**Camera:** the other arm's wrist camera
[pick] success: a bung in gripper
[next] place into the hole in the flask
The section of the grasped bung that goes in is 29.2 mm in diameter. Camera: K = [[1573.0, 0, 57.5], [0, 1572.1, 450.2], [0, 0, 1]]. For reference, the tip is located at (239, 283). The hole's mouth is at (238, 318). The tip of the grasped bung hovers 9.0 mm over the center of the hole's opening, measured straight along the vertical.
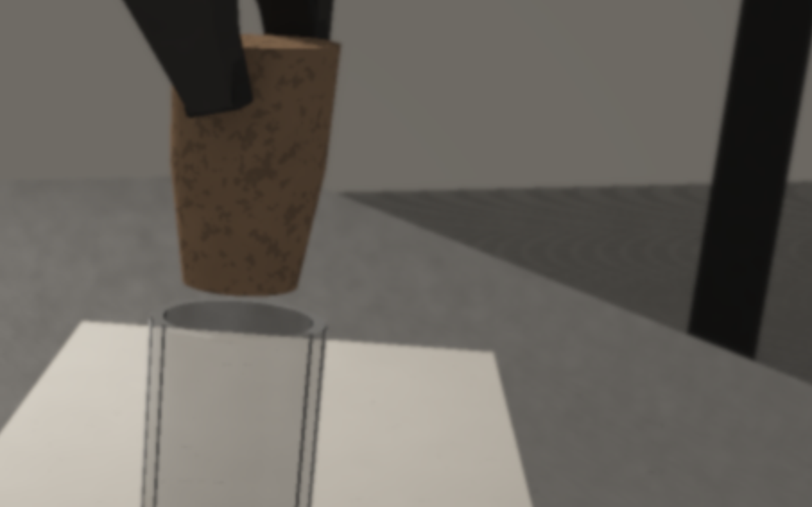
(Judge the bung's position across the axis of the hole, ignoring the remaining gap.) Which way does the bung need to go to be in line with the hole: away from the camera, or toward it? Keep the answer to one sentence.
It needs to go away from the camera.

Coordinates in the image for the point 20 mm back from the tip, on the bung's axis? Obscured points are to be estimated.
(246, 179)

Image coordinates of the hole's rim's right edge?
(313, 323)

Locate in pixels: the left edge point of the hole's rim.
(163, 314)

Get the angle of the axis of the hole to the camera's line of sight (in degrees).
75.9

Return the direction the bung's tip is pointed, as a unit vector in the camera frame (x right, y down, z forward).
[-0.03, 0.94, 0.33]

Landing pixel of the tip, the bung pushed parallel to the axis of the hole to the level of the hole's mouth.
(236, 328)

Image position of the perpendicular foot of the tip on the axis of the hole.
(241, 274)
